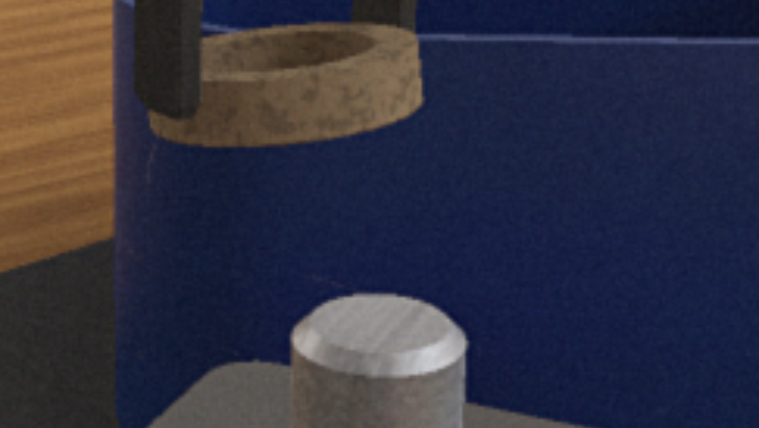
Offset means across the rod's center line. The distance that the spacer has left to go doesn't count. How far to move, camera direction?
7 mm toward the camera.
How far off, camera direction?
7 mm too far from the camera.
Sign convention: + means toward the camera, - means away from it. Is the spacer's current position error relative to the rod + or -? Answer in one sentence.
The error is -.
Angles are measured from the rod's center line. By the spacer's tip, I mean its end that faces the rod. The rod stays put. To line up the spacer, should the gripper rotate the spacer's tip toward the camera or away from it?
Rotate the tip 7° away from the camera.
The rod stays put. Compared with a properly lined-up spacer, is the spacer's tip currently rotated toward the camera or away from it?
The tip is rotated 7° toward the camera.
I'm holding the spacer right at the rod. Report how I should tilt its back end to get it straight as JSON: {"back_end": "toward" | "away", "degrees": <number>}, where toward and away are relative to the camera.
{"back_end": "toward", "degrees": 7}
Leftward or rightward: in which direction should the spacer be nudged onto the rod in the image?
Rightward
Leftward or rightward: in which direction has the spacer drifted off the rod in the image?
Leftward
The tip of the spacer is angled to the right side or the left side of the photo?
It is angled to the right side.
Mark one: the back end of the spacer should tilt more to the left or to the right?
right
